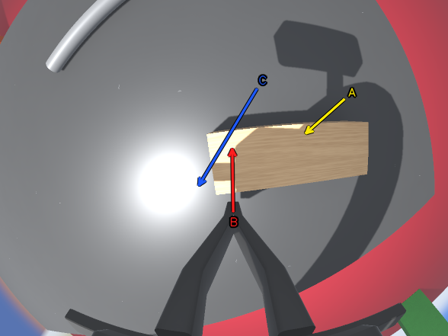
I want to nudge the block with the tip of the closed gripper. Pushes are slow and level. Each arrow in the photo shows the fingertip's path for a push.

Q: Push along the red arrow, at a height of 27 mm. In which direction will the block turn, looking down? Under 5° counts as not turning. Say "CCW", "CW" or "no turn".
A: CW
